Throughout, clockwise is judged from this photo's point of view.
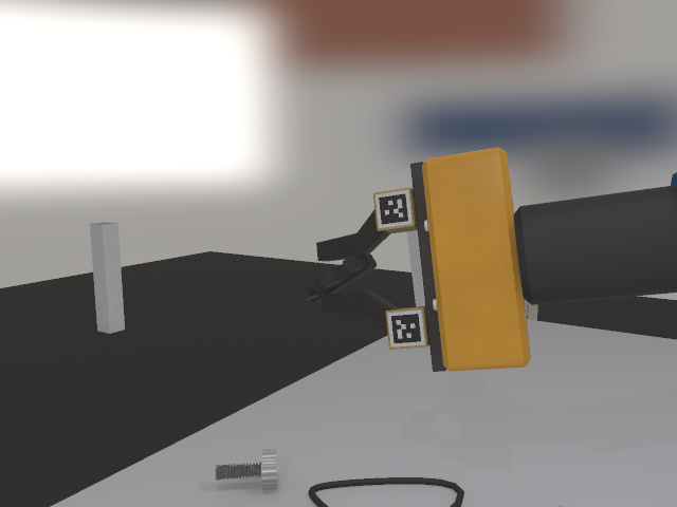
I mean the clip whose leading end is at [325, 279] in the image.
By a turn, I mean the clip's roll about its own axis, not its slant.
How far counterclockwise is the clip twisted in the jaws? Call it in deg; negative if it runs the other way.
25
